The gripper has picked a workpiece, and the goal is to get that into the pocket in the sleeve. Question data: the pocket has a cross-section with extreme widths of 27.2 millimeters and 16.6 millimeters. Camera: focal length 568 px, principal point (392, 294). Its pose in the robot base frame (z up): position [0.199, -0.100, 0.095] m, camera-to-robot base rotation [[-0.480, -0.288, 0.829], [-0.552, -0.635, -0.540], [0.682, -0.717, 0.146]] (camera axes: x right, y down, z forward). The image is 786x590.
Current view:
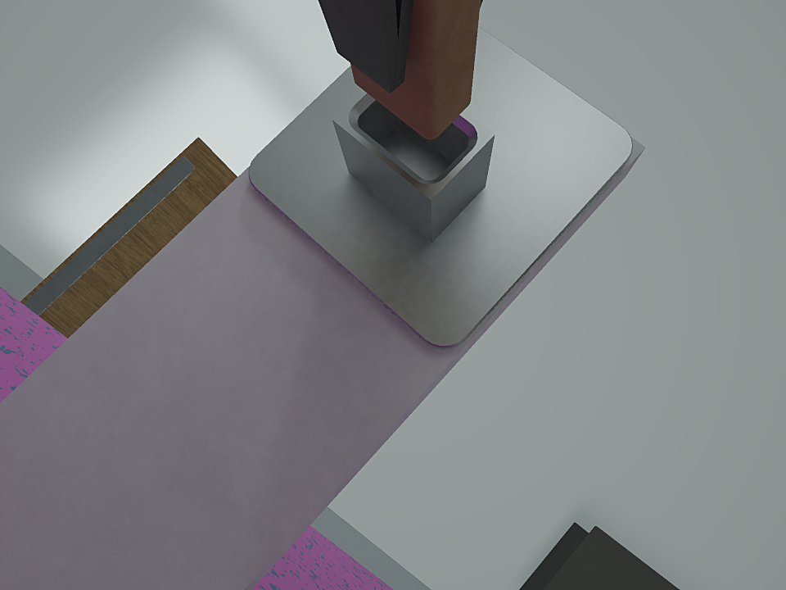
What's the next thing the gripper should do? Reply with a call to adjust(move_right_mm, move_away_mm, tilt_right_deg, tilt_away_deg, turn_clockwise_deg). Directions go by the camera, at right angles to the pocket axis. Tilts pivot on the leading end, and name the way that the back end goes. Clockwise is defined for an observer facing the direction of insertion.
adjust(-0.5, -0.4, 0, 0, 0)
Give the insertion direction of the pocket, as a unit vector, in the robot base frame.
[0.68, -0.73, 0.00]
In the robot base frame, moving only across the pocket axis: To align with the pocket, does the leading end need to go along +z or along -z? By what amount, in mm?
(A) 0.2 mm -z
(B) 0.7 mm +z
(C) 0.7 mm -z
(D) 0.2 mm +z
C
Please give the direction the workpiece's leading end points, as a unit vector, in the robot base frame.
[0.69, -0.73, 0.00]
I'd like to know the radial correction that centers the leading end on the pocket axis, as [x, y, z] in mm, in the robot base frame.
[0.0, 0.0, -0.7]
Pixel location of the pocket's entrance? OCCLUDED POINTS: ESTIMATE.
(412, 126)
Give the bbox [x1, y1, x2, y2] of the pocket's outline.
[351, 75, 474, 181]
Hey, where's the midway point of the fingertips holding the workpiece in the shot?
(407, 35)
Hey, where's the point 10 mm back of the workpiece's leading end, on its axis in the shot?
(409, 62)
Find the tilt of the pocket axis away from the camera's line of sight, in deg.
32.0°
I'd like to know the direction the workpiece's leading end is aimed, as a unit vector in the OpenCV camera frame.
[0.07, 0.26, 0.96]
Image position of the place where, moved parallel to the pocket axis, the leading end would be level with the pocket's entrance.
(414, 125)
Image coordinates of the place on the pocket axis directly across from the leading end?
(409, 92)
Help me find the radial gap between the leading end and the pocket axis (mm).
0.7 mm
